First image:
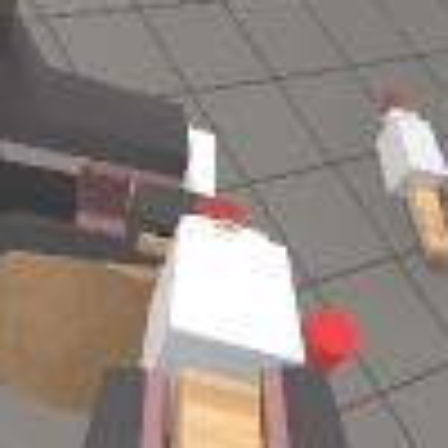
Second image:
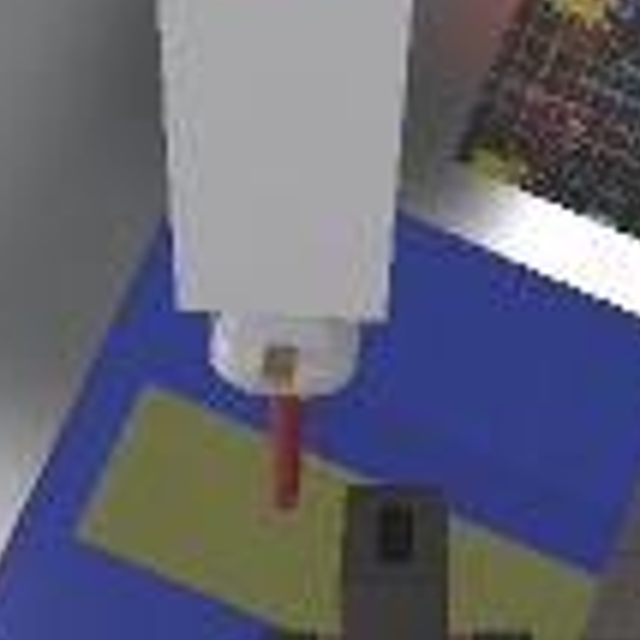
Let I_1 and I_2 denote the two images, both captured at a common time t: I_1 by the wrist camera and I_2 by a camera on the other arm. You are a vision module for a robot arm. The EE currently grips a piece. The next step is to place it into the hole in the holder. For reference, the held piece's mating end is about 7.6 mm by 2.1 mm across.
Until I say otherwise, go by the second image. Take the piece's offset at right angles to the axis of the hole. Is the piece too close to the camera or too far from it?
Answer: Too far
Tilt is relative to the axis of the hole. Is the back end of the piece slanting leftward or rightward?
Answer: It slants rightward.
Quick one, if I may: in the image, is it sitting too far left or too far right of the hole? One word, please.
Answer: left
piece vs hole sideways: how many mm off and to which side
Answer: 9.0 mm, left
